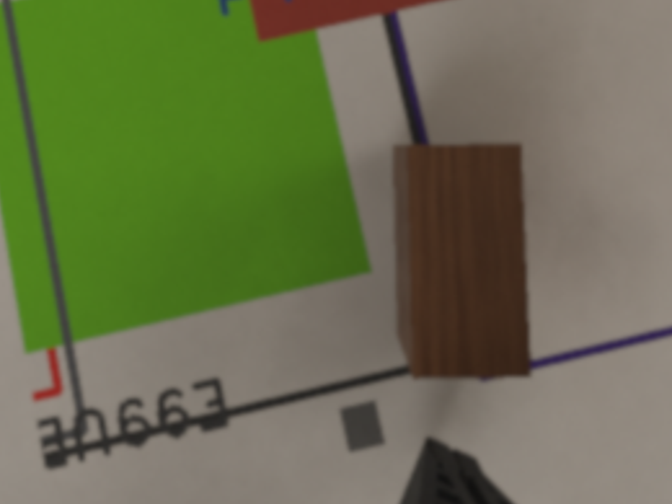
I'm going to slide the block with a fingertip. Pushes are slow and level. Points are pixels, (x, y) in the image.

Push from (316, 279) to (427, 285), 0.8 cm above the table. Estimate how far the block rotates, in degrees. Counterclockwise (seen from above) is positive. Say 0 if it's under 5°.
38
